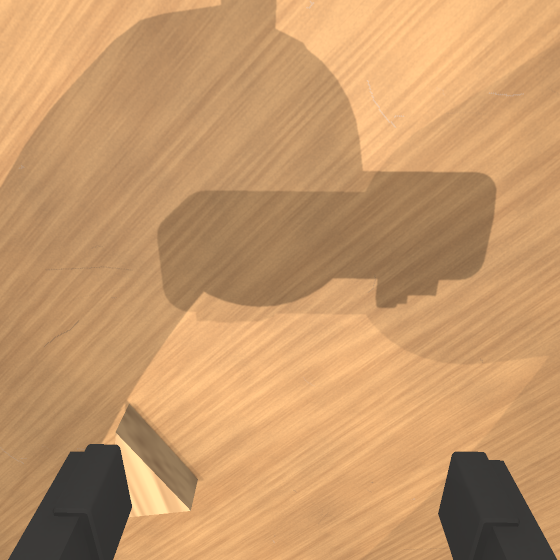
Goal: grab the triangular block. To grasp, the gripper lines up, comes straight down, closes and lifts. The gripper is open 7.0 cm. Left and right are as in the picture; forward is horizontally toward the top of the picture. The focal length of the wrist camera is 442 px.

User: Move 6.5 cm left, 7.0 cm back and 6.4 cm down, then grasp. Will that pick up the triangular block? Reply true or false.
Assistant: true
